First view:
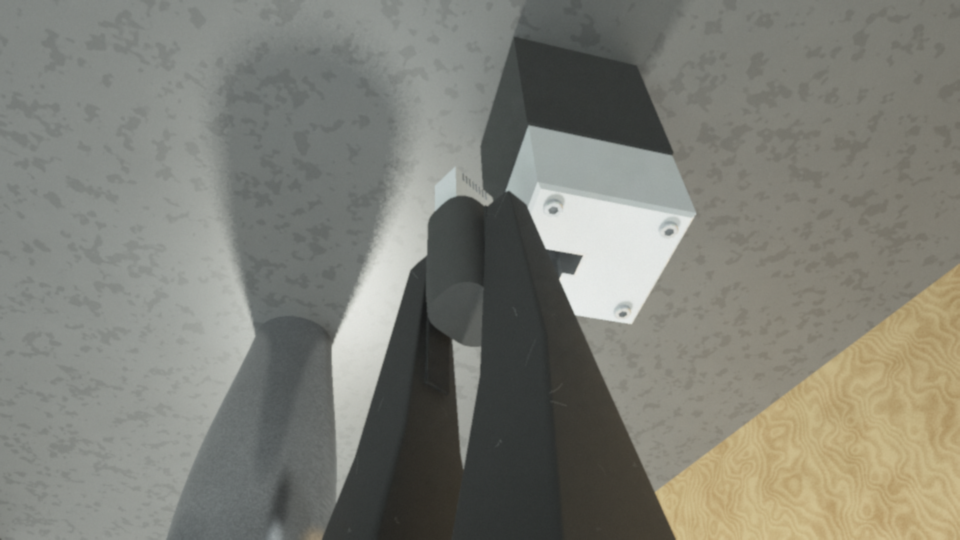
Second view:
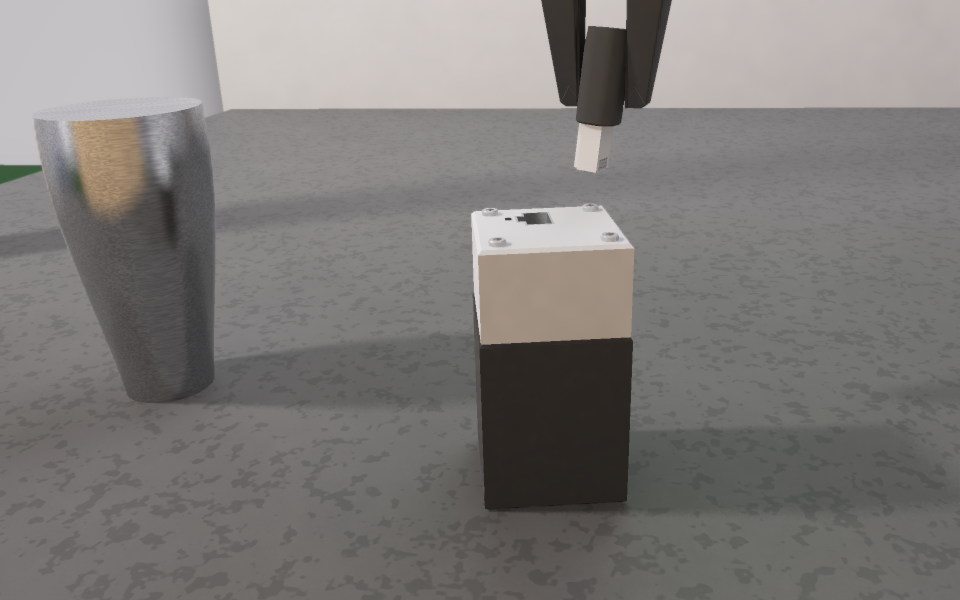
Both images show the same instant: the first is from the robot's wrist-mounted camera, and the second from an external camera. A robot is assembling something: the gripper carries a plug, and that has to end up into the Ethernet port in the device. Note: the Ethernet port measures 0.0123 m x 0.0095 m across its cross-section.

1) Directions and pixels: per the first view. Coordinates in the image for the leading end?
(464, 191)
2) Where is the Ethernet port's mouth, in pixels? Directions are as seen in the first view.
(556, 261)
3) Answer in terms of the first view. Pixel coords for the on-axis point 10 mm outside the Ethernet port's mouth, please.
(561, 288)
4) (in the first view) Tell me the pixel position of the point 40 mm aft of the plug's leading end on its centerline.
(469, 301)
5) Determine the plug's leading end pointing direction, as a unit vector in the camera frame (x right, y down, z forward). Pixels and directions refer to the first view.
[-0.04, -0.59, 0.81]
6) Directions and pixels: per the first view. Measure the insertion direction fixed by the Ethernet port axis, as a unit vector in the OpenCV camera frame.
[-0.03, -0.68, 0.74]
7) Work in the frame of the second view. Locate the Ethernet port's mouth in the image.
(537, 218)
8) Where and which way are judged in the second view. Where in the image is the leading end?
(592, 169)
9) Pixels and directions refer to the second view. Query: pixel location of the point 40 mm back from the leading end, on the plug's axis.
(608, 41)
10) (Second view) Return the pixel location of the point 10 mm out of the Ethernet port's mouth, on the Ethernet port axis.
(537, 185)
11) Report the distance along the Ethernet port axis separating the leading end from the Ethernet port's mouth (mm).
7.2 mm
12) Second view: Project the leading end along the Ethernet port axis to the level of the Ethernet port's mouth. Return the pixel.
(591, 190)
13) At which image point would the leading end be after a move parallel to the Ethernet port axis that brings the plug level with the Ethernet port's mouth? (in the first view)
(463, 172)
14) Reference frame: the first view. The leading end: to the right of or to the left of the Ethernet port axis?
left
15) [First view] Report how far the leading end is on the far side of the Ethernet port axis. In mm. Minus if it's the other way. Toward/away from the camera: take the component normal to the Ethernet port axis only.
-31.1
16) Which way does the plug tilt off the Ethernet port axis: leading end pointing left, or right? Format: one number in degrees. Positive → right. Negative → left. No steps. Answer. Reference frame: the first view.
-1
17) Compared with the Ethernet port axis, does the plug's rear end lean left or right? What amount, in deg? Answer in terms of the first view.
right, 1°
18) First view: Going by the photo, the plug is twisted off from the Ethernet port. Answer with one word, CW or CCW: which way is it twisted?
CW
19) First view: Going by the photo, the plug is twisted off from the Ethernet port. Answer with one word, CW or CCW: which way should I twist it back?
CCW
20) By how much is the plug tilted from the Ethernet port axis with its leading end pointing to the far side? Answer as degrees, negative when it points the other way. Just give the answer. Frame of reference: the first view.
7
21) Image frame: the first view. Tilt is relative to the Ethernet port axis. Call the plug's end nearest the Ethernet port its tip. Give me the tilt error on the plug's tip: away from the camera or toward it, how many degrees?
Away from the camera, 7°
